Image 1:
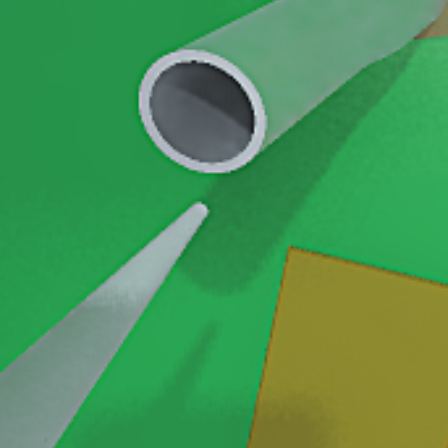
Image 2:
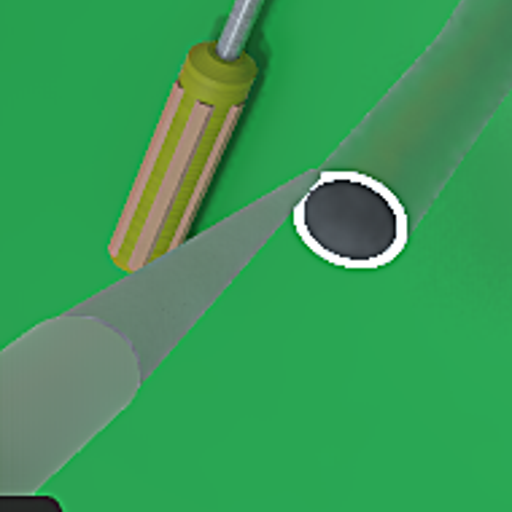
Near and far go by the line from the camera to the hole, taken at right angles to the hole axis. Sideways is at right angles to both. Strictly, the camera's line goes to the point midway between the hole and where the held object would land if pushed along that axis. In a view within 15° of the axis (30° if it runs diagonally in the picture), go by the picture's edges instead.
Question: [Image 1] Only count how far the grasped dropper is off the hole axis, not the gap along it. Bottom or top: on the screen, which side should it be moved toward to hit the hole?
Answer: top

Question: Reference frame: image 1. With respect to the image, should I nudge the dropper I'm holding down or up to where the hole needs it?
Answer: up

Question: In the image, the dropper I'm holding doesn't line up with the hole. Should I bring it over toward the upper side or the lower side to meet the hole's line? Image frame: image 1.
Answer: upper

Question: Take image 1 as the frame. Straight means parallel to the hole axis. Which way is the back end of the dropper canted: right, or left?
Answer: It's canted left.

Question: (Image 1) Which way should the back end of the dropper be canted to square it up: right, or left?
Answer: It should be canted right.

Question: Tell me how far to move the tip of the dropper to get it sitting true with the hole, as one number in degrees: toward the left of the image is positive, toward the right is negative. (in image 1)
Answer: 3°

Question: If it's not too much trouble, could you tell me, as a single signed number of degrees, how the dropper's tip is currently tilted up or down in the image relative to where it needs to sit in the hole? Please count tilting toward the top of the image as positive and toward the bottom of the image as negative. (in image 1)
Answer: +9°

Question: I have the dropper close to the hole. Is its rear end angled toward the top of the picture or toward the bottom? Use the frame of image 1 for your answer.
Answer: Bottom

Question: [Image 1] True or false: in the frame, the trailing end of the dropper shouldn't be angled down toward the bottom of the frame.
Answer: True
